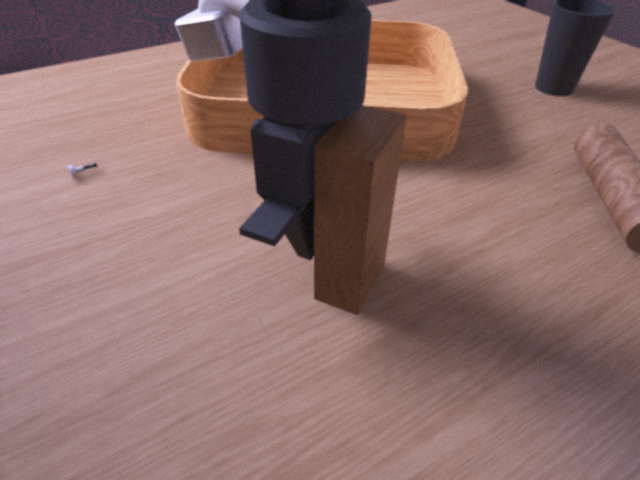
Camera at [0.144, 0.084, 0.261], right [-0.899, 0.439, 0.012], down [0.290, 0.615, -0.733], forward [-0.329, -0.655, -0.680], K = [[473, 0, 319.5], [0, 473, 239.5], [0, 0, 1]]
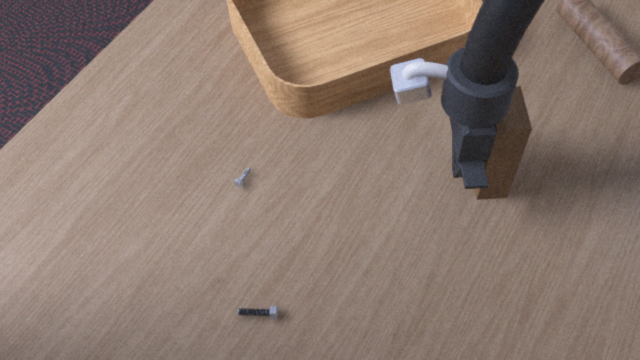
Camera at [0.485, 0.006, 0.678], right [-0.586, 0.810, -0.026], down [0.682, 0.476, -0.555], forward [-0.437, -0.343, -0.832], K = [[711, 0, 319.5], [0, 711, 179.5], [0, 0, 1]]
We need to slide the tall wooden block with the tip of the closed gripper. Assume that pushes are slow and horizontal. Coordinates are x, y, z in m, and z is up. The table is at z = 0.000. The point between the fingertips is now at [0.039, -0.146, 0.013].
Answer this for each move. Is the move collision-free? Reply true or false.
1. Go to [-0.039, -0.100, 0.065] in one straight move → false
